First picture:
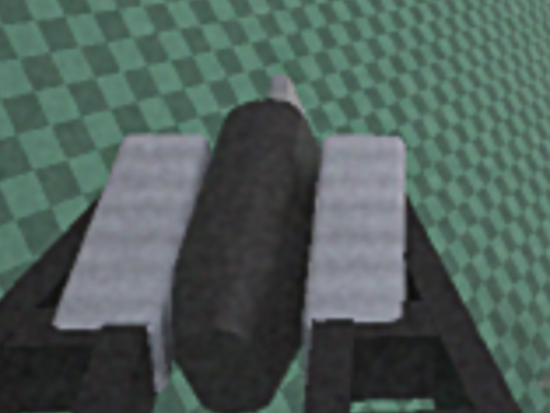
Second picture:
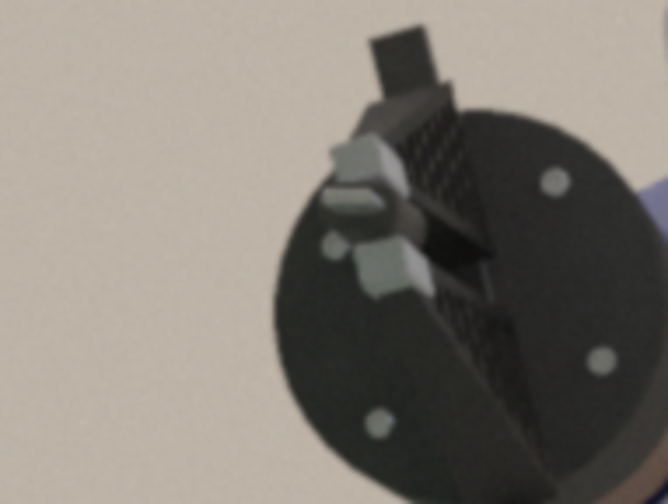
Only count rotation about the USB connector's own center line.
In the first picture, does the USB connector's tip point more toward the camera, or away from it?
away
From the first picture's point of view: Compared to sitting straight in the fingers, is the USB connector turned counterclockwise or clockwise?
counterclockwise
